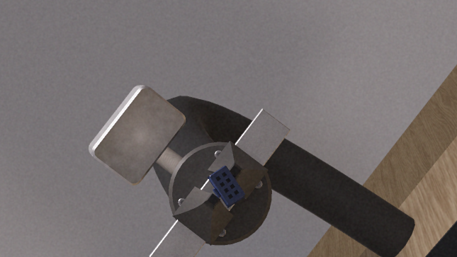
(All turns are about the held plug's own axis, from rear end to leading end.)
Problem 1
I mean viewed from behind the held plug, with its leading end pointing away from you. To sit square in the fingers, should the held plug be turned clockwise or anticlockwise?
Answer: Clockwise
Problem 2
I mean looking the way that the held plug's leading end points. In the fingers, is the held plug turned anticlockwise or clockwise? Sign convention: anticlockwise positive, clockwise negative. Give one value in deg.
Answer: 18.6
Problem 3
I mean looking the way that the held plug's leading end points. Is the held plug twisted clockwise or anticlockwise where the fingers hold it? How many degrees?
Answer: 18.6° anticlockwise
